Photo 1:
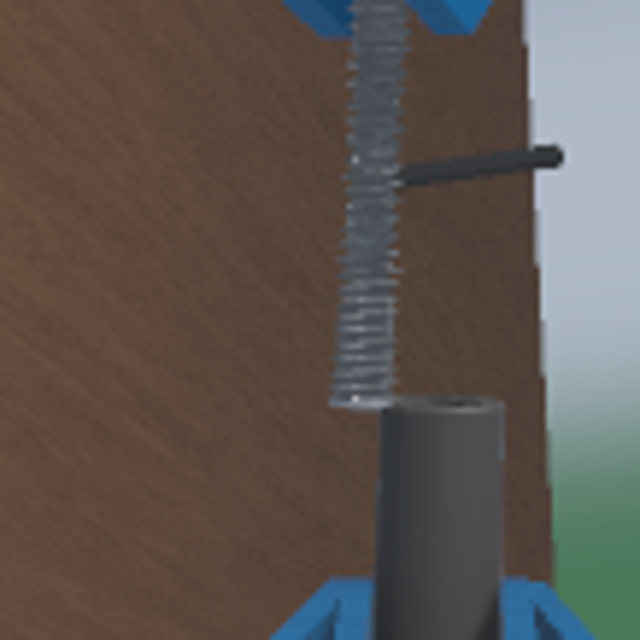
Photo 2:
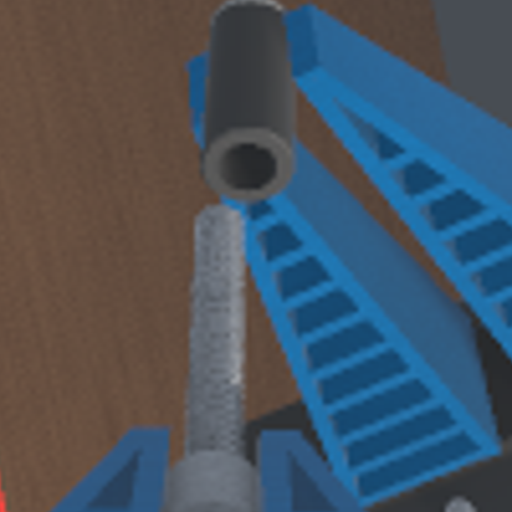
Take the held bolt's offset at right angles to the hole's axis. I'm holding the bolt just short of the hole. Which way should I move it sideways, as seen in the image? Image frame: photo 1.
Right.

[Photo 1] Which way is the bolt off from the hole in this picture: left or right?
left

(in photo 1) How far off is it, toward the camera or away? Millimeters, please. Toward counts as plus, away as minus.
+5 mm
